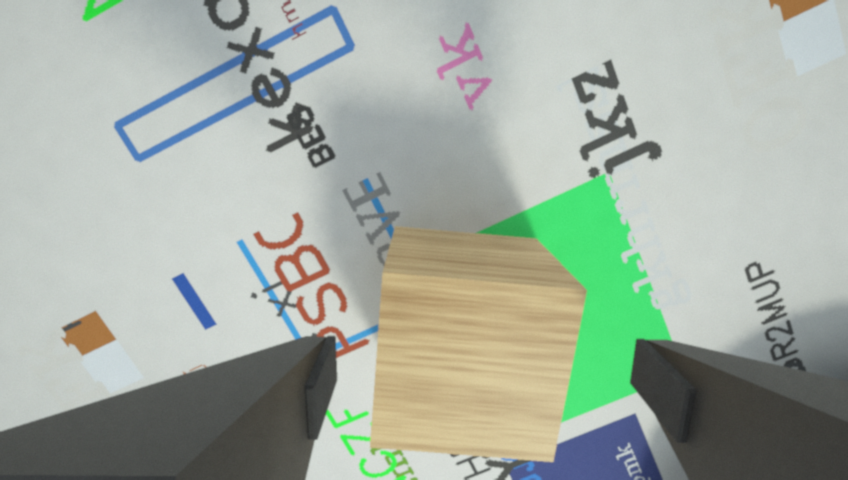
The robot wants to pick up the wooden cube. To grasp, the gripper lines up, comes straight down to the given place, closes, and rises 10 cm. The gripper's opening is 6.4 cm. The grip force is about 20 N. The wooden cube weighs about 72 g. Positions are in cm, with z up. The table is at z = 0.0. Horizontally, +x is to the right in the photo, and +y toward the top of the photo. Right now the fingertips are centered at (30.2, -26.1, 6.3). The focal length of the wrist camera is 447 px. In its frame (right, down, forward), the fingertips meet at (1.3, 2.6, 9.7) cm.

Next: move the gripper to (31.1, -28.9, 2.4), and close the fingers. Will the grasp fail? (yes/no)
yes
